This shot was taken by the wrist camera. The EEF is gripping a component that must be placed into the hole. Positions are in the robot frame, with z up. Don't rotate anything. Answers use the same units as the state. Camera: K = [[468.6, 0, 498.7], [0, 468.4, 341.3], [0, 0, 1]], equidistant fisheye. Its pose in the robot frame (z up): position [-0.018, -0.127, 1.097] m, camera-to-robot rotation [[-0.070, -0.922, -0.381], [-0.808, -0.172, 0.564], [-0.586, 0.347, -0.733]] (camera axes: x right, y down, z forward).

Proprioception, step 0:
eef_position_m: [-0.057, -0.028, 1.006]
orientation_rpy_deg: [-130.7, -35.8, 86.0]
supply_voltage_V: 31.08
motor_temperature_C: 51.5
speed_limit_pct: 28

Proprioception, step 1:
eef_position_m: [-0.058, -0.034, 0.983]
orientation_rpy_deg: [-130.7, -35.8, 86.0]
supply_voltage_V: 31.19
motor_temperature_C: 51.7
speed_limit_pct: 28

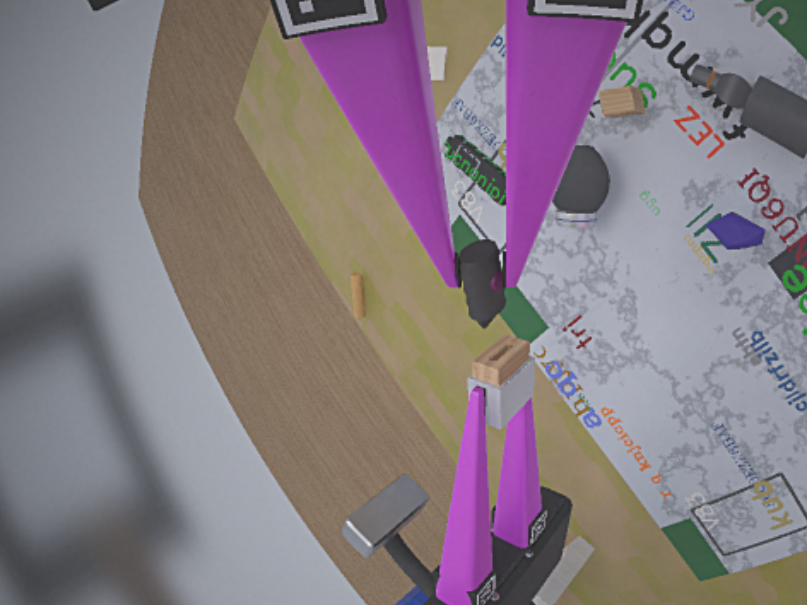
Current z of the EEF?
0.983 m
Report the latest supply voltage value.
31.19 V
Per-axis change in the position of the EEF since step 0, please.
[-0.001, -0.006, -0.023]
